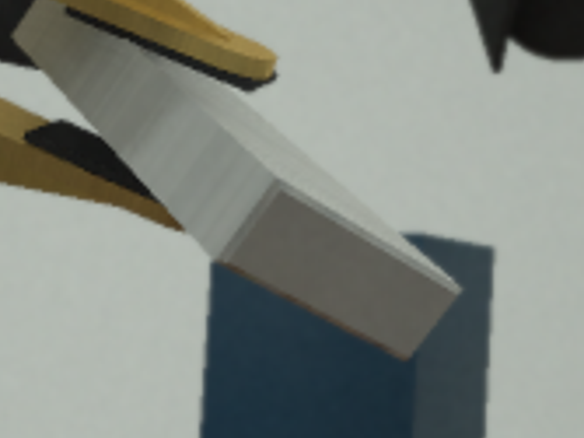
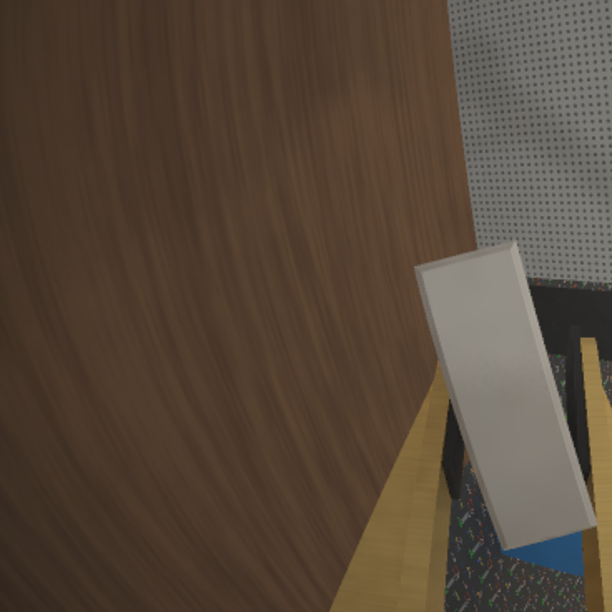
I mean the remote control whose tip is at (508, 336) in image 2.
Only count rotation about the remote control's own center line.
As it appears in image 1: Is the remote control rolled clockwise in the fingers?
yes

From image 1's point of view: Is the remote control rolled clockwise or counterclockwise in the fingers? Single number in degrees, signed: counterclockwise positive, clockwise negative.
-17.5

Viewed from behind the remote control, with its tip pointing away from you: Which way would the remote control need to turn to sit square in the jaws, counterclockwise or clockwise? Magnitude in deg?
17.5° clockwise

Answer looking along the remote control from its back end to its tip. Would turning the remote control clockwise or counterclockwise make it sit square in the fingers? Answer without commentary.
clockwise
